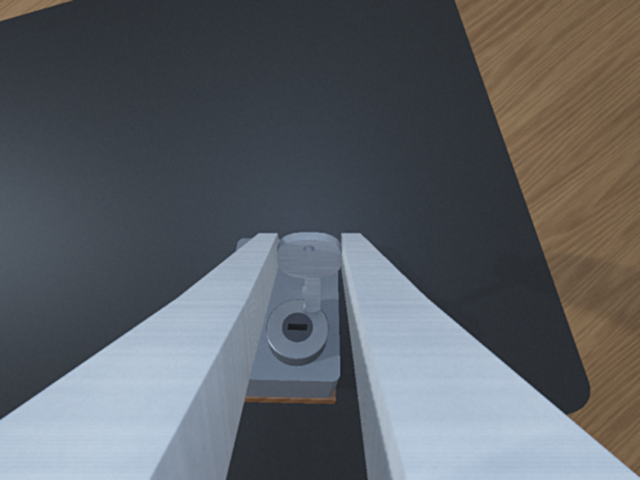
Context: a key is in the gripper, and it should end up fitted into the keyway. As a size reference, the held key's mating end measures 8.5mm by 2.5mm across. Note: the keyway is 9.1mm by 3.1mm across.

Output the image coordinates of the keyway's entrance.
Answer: (297, 327)
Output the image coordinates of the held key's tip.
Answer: (311, 310)
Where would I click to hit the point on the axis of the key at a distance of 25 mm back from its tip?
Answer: (310, 282)
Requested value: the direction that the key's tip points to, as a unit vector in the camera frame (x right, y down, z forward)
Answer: [0.00, 0.63, 0.78]
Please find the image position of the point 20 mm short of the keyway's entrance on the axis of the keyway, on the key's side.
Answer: (297, 308)
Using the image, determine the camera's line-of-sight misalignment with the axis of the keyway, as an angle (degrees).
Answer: 22.1
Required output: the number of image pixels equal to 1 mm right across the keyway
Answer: 2.2
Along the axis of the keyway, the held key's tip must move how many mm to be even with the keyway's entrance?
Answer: 0.3 mm
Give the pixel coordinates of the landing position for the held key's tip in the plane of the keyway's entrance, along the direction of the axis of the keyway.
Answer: (311, 310)
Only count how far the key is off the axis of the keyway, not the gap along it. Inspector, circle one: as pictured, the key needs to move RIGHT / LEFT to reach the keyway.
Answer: Left
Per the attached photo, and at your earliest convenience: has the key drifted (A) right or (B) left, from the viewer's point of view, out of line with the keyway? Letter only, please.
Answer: A
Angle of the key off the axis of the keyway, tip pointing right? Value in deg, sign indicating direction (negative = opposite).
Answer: 3.1
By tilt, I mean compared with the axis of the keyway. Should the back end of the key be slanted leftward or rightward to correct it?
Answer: It should be slanted rightward.
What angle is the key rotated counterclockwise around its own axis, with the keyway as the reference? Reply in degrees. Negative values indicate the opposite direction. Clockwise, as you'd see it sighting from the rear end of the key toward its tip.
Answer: 0.5
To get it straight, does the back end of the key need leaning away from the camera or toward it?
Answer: Toward the camera
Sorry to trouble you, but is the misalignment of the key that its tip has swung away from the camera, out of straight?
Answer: No
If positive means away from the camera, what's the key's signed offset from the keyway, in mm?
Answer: +8.6 mm
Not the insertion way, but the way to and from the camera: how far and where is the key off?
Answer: 8.6 mm too far from the camera
